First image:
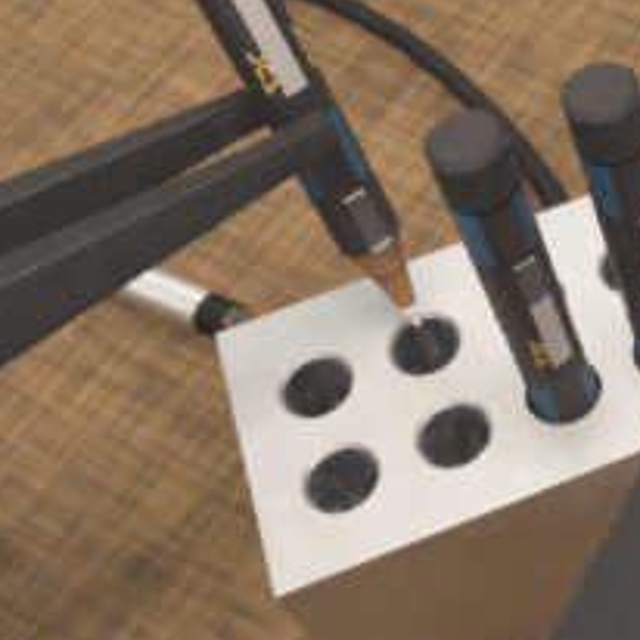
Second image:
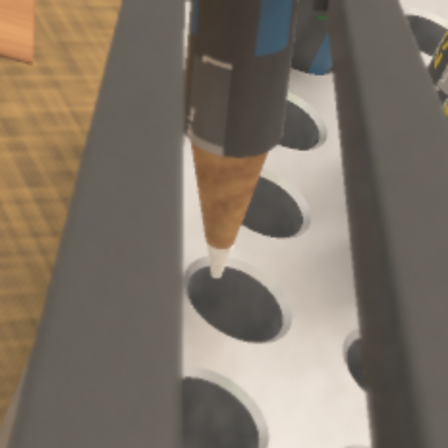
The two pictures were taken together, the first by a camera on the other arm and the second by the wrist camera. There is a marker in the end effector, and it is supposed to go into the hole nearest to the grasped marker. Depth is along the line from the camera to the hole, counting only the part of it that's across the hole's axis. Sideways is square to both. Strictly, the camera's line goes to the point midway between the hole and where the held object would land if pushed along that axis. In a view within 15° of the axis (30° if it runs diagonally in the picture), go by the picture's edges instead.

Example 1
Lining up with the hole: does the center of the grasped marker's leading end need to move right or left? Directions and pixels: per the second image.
Right
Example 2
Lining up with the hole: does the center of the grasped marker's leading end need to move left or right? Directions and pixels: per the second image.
Right
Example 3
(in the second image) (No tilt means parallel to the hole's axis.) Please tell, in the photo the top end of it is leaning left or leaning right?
left
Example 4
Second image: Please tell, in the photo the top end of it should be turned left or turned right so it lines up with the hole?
right
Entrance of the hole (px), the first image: x=424, y=343
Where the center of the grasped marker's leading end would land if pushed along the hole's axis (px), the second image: x=211, y=285
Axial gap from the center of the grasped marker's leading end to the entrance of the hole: 1.8 mm
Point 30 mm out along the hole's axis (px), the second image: x=329, y=121
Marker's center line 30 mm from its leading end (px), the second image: x=235, y=83
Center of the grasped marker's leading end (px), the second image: x=216, y=275
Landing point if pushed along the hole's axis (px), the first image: x=420, y=328
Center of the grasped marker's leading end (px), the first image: x=418, y=324
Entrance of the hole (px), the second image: x=237, y=298
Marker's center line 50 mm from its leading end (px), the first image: x=308, y=124
